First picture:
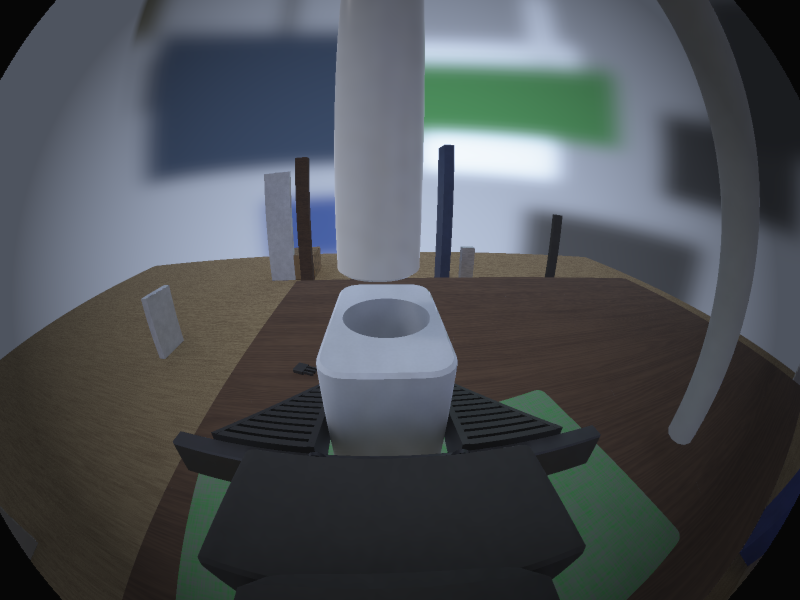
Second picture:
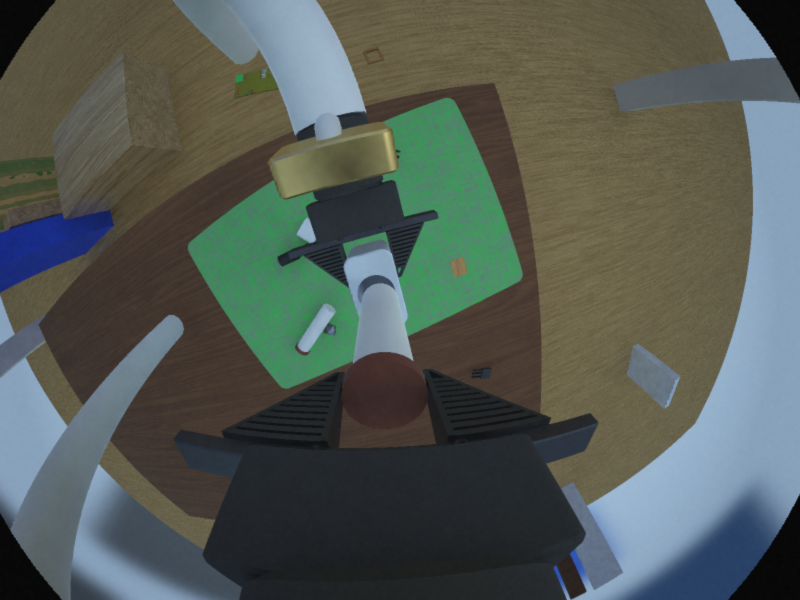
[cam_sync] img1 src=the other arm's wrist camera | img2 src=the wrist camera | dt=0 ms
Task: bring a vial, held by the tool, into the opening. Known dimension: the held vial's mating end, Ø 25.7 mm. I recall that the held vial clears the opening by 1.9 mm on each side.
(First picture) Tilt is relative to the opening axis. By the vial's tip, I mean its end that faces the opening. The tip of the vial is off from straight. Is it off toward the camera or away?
away

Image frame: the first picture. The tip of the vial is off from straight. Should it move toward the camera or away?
toward

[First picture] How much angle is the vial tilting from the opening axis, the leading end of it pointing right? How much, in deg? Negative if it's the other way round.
-0.1
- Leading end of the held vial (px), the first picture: [378, 268]
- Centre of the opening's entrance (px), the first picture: [386, 315]
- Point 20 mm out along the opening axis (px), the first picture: [386, 257]
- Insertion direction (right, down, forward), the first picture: [-0.01, 0.92, 0.38]
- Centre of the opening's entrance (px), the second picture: [376, 293]
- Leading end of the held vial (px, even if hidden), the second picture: [380, 300]
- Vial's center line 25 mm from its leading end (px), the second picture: [380, 312]
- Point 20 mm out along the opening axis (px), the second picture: [376, 302]
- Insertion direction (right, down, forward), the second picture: [-0.07, -0.33, 0.94]
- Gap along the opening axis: 16.3 mm
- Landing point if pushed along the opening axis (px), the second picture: [379, 293]
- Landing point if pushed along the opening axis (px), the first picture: [378, 315]

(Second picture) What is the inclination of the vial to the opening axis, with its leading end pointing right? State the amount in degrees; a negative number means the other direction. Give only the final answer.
0.5

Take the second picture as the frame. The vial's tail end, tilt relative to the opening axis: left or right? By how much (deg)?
0.5 degrees left
